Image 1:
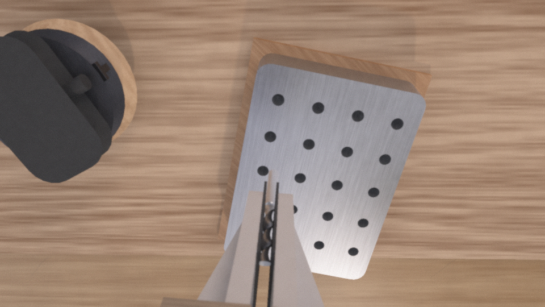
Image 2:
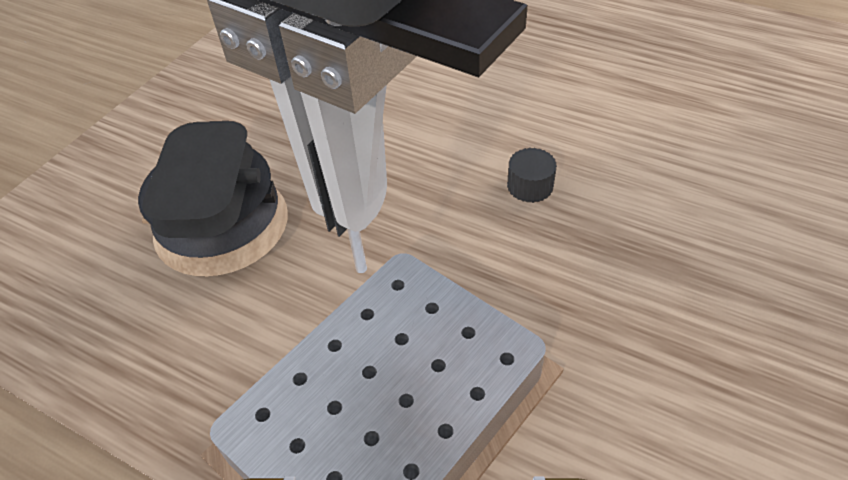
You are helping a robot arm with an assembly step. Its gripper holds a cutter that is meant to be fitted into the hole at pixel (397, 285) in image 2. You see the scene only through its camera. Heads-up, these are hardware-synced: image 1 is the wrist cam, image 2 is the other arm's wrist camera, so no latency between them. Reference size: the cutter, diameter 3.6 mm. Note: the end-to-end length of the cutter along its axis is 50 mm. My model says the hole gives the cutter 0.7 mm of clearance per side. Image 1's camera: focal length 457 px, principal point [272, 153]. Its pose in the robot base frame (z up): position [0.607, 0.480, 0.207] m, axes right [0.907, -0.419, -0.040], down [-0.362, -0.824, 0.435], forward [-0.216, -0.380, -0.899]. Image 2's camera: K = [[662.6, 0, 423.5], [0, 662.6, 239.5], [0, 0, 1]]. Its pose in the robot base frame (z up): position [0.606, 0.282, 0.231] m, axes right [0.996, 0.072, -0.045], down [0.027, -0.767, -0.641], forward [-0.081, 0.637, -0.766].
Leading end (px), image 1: [273, 173]
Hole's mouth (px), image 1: [278, 99]
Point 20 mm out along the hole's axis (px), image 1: [276, 118]
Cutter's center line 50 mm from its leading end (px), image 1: [264, 262]
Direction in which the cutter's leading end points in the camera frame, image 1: [0.05, -0.44, 0.90]
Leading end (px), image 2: [361, 269]
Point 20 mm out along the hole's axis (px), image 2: [393, 251]
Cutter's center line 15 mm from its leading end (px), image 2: [355, 239]
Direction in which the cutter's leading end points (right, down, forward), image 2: [0.05, 0.64, 0.76]
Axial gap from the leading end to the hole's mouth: 29.9 mm
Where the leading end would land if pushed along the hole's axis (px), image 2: [371, 319]
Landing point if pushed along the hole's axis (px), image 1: [276, 139]
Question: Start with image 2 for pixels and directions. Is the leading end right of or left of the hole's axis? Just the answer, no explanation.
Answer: Left
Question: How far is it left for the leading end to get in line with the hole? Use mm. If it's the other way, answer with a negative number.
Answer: -11.6
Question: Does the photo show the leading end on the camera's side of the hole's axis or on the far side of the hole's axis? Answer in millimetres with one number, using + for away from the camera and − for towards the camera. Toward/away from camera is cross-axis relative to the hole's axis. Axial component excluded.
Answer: -13.4
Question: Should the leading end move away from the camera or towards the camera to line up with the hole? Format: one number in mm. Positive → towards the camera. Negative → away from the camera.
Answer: -13.4
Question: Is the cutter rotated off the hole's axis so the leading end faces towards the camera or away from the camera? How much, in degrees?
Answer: 0°
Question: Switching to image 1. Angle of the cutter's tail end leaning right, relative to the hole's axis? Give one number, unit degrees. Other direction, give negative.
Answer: -1
